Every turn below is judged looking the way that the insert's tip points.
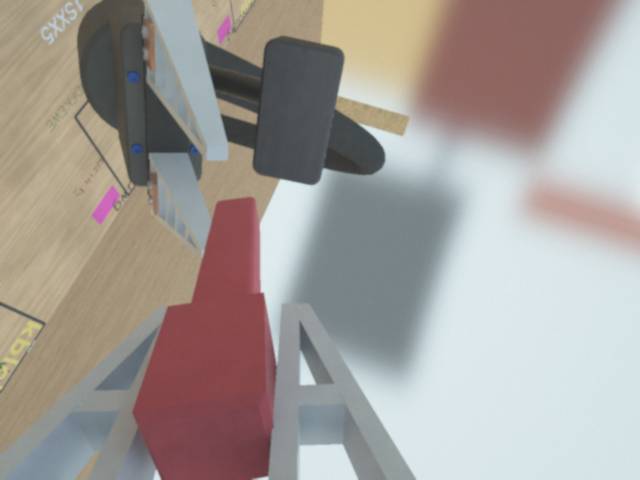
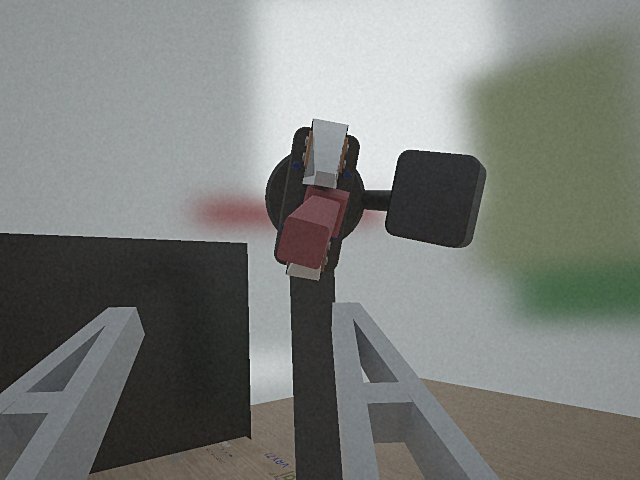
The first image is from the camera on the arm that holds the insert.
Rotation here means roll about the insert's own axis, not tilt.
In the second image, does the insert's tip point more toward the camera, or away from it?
toward

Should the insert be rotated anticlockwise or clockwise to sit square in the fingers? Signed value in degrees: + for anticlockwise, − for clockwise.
-5
